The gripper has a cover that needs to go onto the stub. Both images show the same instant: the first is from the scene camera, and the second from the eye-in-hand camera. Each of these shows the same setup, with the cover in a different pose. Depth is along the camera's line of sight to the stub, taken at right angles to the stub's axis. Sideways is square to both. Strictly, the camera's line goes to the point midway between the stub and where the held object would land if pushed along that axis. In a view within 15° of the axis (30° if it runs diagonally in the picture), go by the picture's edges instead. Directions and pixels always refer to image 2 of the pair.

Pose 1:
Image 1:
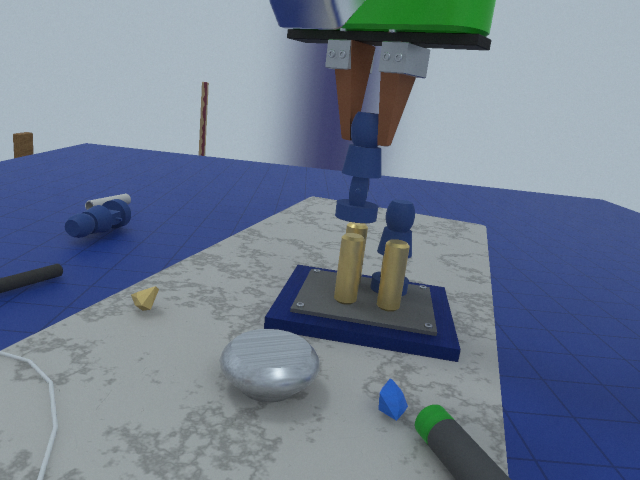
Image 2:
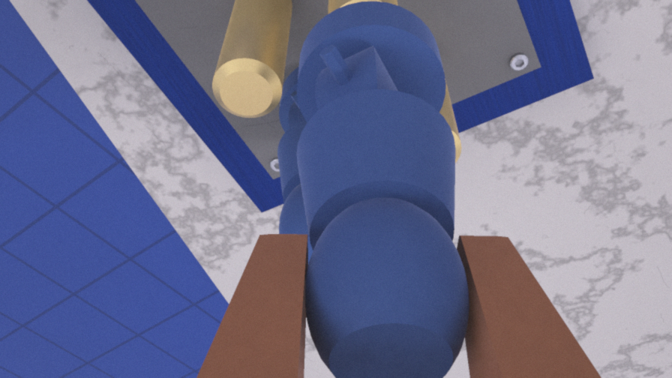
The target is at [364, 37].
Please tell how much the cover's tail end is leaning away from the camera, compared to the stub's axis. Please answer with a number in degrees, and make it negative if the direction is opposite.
0
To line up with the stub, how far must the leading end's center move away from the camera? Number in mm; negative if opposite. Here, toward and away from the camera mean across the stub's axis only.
-0.2
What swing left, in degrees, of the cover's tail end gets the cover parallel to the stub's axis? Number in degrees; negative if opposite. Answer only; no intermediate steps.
0

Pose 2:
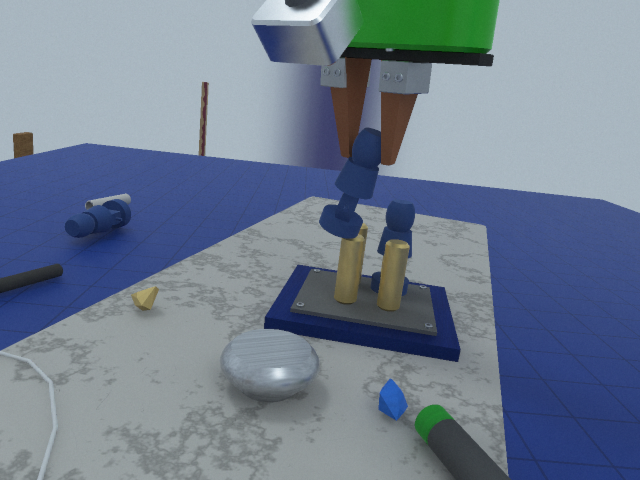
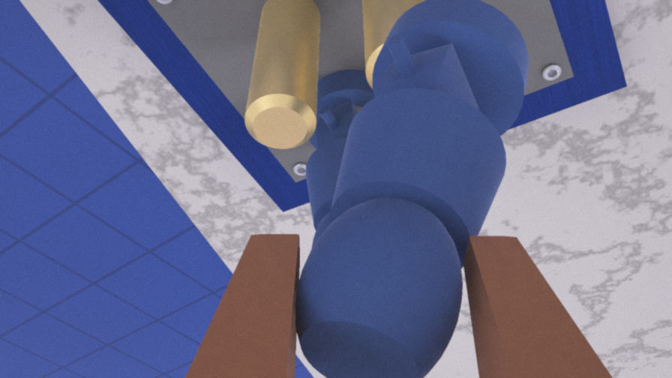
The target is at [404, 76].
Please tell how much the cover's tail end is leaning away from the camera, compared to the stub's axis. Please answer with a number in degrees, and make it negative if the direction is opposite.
-6
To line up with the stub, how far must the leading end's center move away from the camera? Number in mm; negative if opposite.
4.0
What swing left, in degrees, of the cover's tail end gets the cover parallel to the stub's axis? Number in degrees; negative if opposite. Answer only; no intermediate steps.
-16

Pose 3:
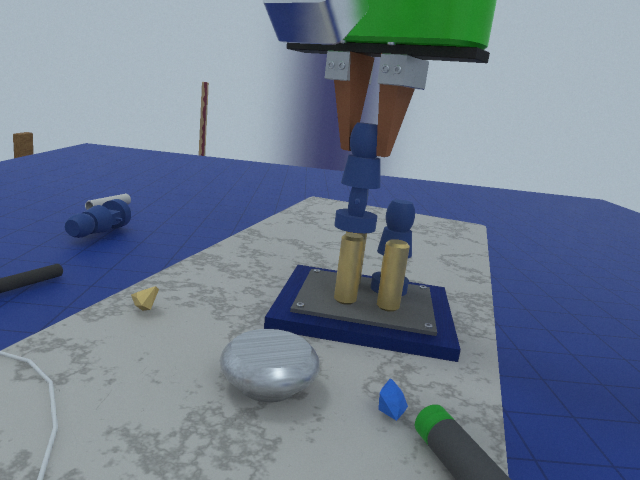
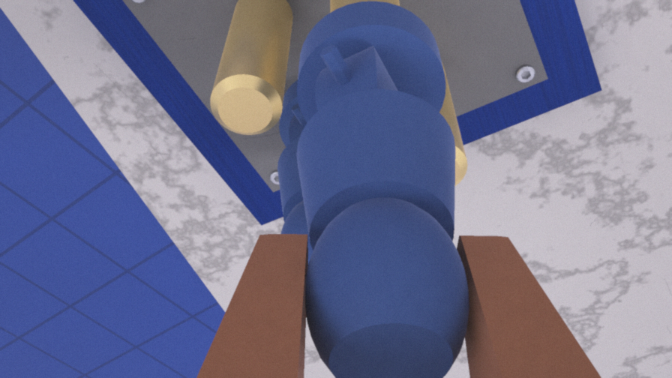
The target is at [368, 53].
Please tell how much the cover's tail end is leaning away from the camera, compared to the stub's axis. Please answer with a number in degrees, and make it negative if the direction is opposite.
0
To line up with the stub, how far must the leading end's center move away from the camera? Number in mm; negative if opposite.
0.0
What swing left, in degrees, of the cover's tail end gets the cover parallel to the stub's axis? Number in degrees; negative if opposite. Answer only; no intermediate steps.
0

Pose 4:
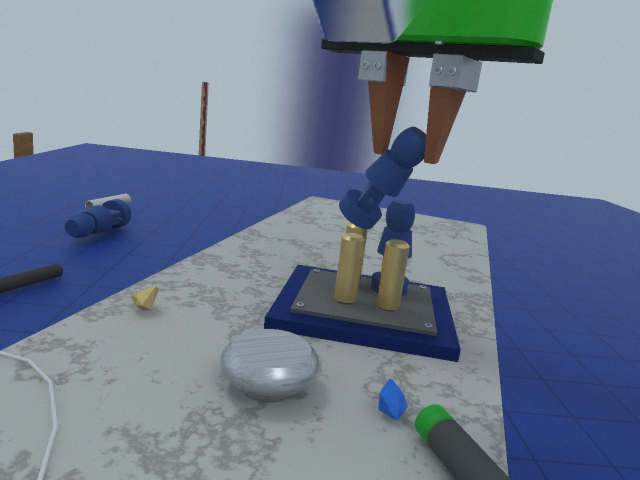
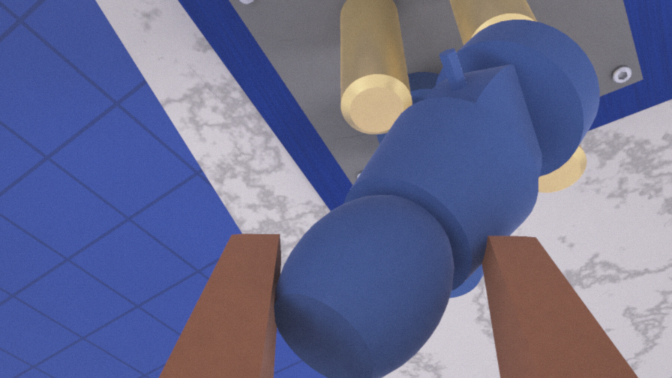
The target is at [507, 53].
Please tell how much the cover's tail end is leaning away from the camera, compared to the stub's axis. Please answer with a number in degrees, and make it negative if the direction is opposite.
-17
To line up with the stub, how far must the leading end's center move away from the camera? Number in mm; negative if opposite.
0.2
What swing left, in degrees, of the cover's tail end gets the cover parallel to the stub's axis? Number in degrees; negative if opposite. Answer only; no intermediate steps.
-28

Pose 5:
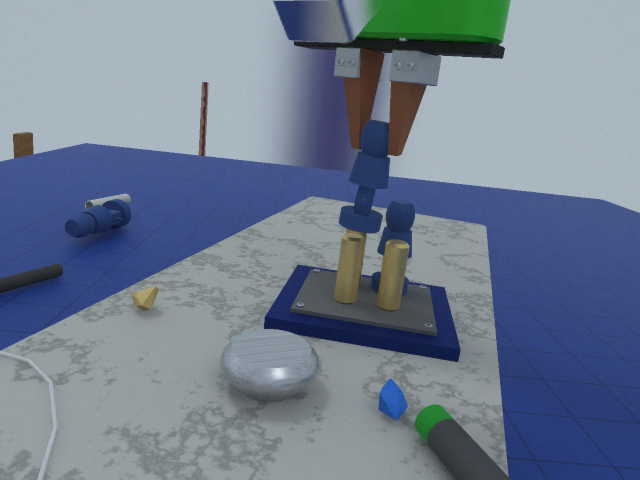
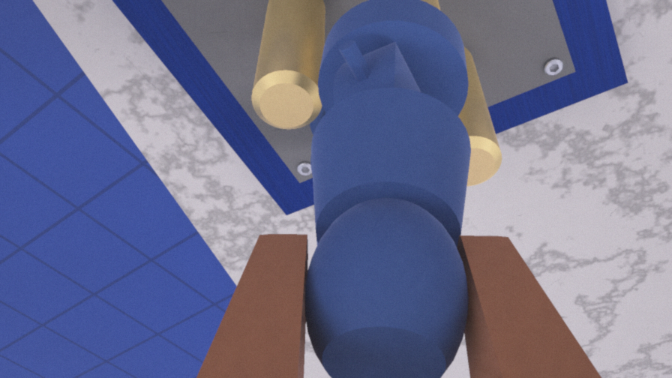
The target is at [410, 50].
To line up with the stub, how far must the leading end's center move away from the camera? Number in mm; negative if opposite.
2.7
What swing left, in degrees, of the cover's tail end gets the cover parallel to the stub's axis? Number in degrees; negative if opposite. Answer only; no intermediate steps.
-5

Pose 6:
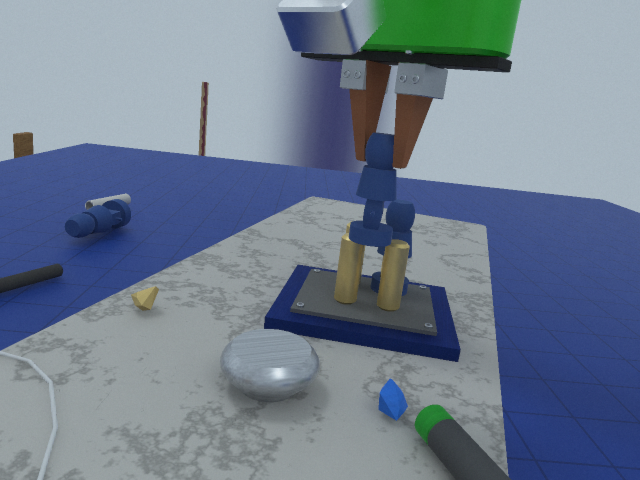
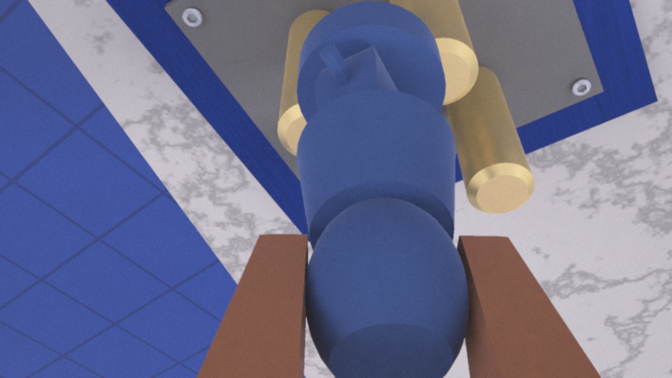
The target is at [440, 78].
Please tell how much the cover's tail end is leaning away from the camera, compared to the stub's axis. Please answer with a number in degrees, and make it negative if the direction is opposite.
0
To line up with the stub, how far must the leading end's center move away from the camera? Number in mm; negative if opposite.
5.9
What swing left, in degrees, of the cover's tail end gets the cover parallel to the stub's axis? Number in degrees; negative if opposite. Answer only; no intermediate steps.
0
